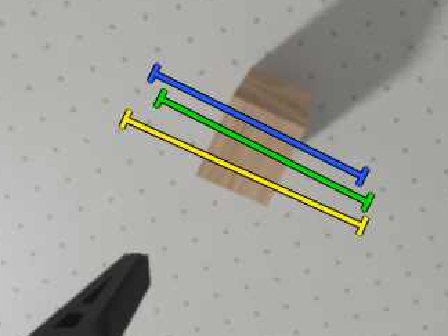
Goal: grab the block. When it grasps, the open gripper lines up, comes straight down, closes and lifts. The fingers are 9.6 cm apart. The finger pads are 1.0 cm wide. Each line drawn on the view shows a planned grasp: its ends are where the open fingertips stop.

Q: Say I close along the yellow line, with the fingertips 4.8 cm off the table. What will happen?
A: The fingers miss it, and close on air.
